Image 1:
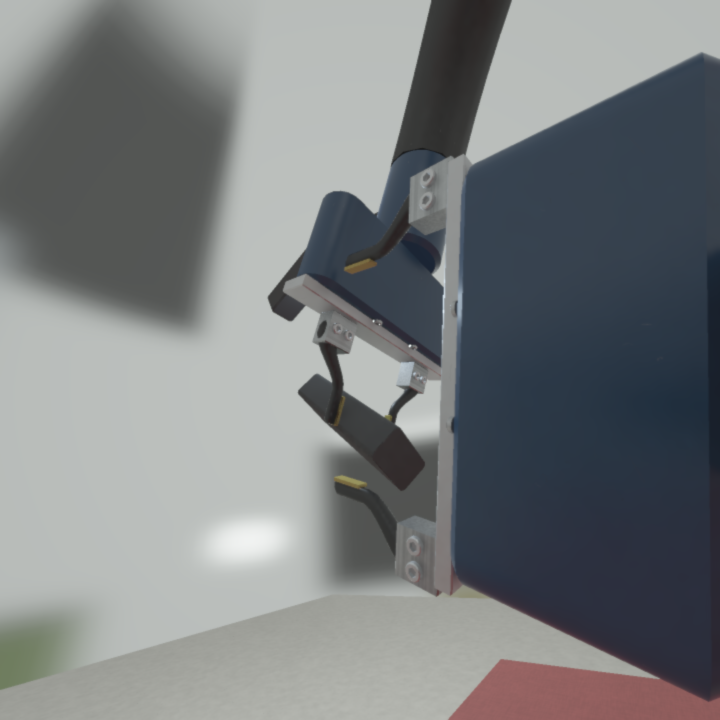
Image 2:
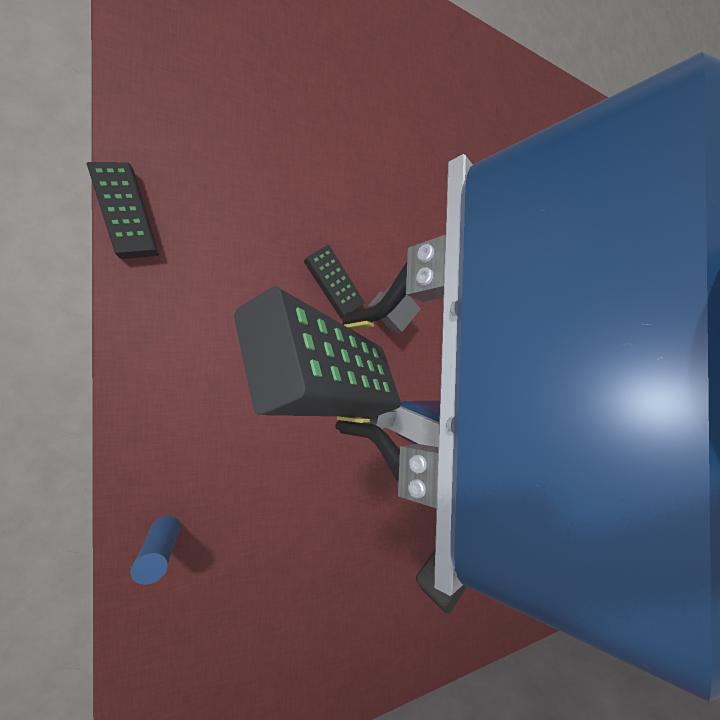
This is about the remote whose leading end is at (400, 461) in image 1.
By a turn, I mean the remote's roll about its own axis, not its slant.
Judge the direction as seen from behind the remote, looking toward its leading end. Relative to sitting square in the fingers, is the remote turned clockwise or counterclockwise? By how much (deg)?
Counterclockwise, 23°
